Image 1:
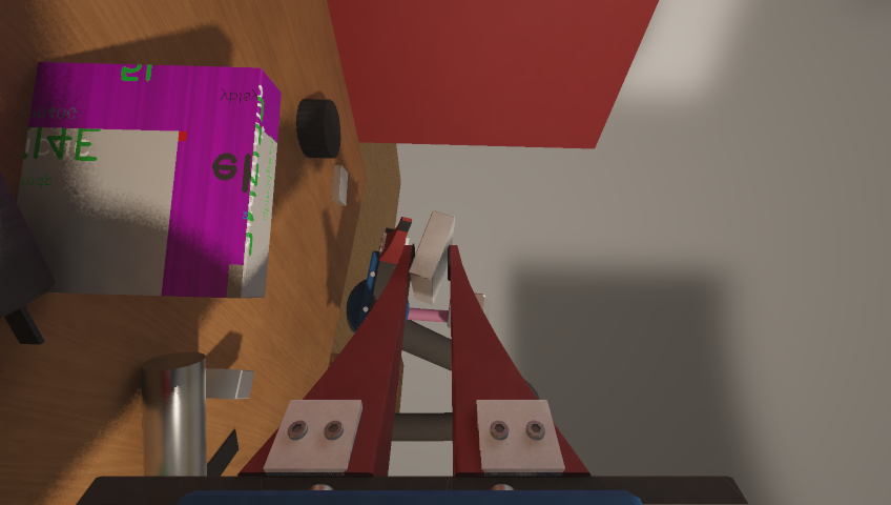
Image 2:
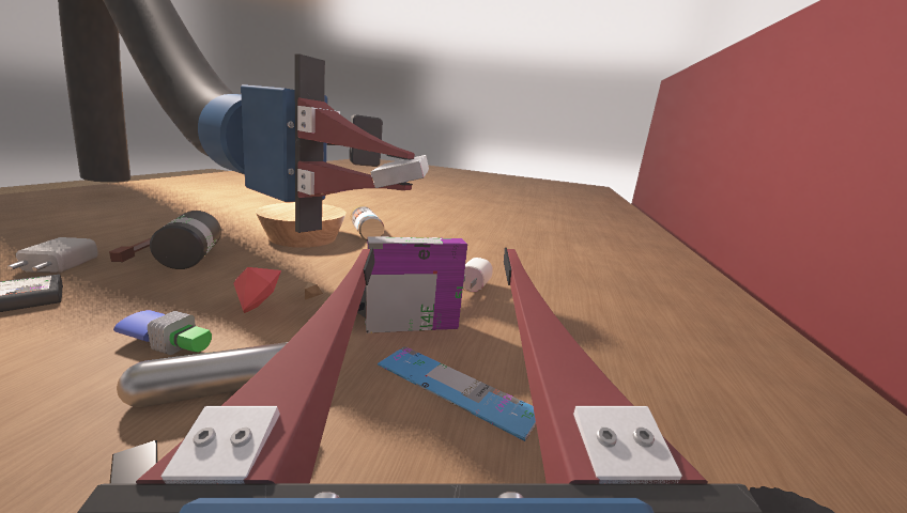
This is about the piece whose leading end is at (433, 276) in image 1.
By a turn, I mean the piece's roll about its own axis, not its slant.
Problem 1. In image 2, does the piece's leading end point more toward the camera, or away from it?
Toward

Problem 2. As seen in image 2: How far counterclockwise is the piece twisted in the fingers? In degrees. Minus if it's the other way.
19

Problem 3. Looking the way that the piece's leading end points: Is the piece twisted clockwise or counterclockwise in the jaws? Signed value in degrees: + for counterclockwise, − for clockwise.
-19

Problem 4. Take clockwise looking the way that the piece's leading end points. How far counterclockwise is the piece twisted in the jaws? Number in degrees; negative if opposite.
-19
